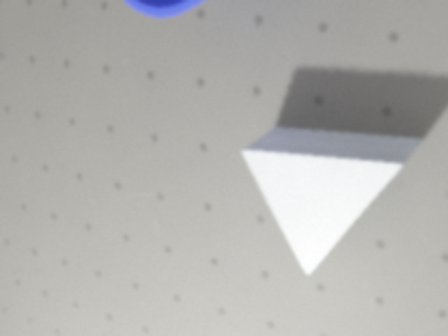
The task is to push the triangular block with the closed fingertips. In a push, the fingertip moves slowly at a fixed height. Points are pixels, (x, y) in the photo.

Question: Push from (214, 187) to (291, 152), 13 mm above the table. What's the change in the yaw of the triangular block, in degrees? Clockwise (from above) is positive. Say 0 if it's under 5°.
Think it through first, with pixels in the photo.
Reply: In the photo, it goes mostly right.
The center of mass is at (327, 184). Projected to the push's height, it's at (331, 180).
The push's line passes above the center of mass.
Pushing right, above the center of mass, turns it clockwise.
Answer: 24
